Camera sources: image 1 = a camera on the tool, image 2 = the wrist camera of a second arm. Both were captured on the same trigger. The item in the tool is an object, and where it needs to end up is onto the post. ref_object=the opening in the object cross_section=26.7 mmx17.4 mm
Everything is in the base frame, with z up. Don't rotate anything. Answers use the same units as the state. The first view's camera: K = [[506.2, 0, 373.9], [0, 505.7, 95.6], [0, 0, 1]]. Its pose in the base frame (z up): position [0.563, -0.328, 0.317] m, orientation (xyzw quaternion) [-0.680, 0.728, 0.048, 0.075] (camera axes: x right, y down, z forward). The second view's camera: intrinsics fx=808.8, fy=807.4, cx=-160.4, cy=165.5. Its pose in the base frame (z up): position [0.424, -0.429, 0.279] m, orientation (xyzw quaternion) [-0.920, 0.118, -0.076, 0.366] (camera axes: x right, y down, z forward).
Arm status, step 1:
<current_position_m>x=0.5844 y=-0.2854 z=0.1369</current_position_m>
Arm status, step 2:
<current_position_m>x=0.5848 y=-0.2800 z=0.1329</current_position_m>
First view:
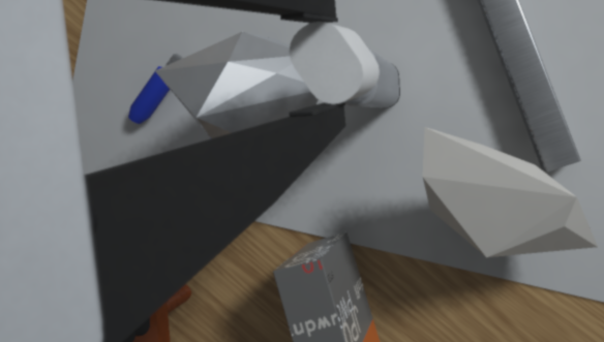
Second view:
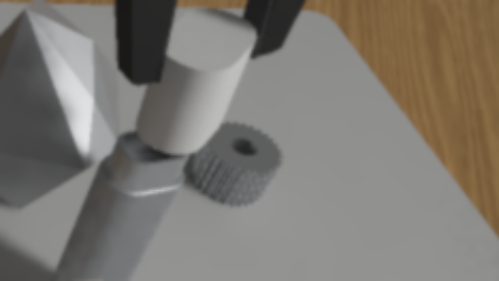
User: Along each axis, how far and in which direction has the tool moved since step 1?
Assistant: x=0.0004 y=0.0054 z=-0.0040
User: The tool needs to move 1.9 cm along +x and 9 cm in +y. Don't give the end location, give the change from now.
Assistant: x=0.0190 y=0.0900 z=0.0000
